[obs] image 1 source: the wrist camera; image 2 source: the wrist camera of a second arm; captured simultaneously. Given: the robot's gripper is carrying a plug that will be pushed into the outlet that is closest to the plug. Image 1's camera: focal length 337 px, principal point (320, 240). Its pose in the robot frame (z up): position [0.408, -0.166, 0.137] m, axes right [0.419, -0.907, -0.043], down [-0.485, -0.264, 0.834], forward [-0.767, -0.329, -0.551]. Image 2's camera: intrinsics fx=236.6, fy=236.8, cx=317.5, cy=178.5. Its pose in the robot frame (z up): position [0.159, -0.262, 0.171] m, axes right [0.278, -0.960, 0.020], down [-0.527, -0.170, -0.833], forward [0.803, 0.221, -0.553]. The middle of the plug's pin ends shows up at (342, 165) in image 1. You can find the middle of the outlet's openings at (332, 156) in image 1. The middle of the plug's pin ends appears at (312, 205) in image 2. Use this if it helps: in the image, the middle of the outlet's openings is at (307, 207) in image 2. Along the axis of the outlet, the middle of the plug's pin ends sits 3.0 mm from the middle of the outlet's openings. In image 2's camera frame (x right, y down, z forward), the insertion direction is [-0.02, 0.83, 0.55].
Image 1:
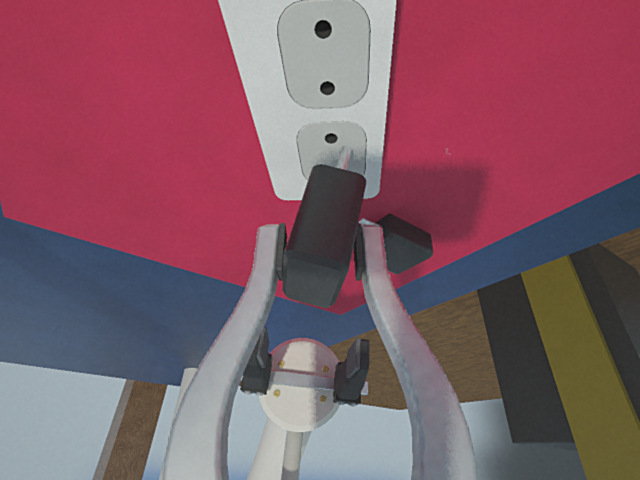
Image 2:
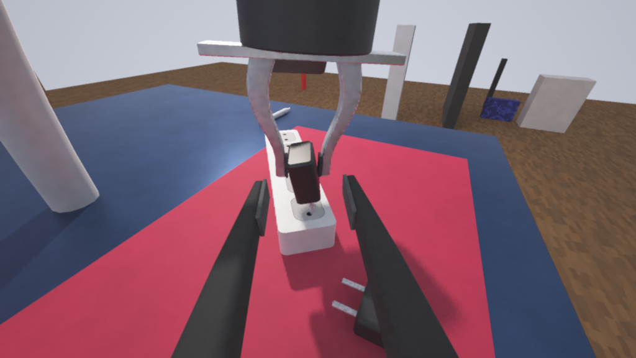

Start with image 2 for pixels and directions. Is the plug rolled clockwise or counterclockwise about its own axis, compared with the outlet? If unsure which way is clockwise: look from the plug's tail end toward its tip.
Clockwise
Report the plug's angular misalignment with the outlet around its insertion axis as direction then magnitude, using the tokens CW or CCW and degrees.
CW 11
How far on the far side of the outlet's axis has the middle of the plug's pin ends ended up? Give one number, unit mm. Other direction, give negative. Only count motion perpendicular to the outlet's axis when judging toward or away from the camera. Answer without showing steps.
-2
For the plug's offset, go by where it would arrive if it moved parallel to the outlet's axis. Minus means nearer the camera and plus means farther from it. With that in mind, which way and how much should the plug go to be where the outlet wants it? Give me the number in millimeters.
+2 mm
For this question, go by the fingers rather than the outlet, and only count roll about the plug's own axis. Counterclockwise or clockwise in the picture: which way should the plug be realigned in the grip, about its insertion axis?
counterclockwise
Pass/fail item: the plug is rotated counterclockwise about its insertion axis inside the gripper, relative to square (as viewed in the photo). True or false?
False
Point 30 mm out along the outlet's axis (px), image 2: (307, 180)
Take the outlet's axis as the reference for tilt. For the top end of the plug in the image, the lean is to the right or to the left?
left
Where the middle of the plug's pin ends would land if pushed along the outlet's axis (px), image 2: (312, 208)
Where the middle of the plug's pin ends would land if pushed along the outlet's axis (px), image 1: (342, 160)
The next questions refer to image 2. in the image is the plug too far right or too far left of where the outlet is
too far right
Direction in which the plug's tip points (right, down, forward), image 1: [0.22, -0.82, 0.52]
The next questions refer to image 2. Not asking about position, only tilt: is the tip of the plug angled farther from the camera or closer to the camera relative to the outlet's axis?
Farther
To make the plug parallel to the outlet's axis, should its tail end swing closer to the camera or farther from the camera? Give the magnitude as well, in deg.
2° farther
